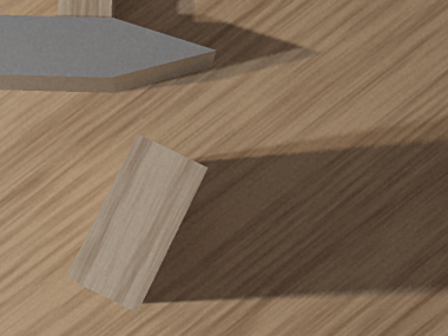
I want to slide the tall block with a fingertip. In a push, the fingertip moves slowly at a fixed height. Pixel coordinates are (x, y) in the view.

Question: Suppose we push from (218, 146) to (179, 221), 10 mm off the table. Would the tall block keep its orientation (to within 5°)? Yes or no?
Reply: No
